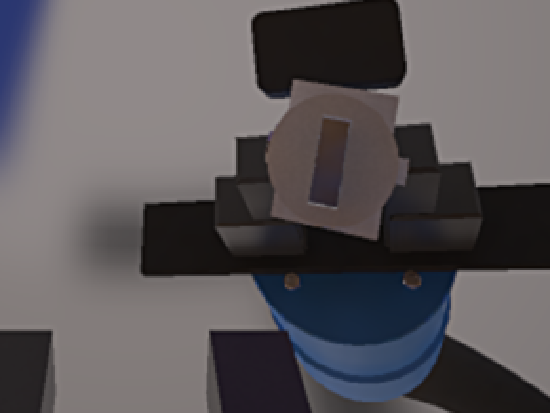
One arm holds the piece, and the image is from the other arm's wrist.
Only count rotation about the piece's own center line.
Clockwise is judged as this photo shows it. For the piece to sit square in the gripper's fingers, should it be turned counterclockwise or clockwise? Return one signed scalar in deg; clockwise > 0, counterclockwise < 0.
-15.2

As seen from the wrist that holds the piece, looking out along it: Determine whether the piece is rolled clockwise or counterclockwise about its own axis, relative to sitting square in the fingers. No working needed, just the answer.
Counterclockwise
